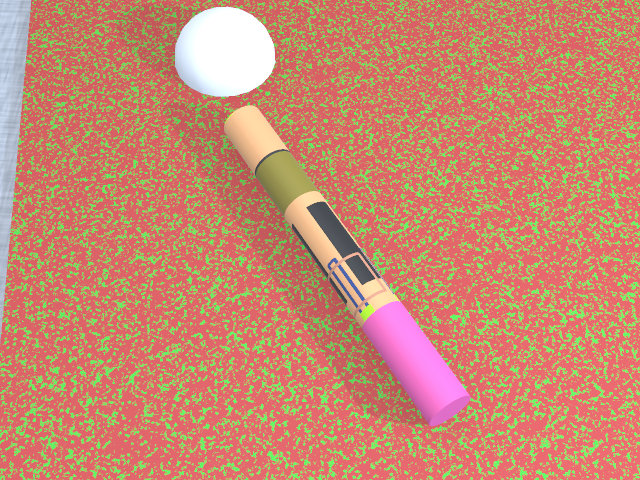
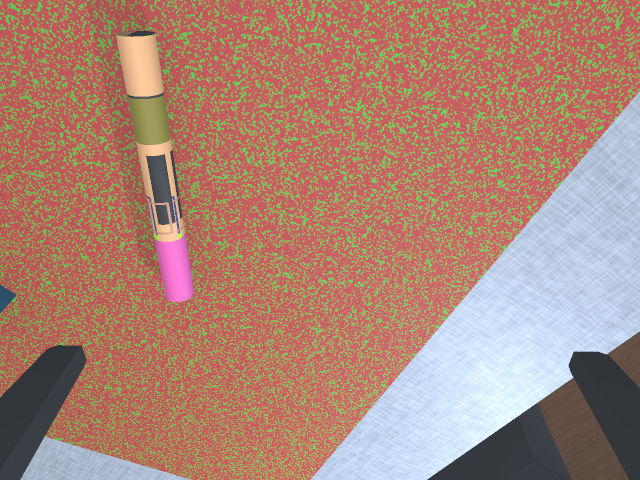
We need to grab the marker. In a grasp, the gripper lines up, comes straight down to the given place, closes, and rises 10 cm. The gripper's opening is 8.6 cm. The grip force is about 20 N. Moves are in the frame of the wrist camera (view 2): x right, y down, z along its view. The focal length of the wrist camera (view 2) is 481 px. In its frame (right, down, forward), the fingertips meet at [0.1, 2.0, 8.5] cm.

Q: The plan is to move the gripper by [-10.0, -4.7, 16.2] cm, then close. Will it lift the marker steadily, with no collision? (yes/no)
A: yes

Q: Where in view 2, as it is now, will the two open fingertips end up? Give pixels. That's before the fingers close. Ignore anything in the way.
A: [43, 187] and [210, 189]

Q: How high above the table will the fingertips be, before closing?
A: 0.6 cm

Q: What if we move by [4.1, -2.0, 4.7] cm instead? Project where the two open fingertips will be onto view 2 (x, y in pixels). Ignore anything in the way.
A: [316, 239] and [630, 242]

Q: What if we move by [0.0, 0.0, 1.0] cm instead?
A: [109, 340] and [545, 345]
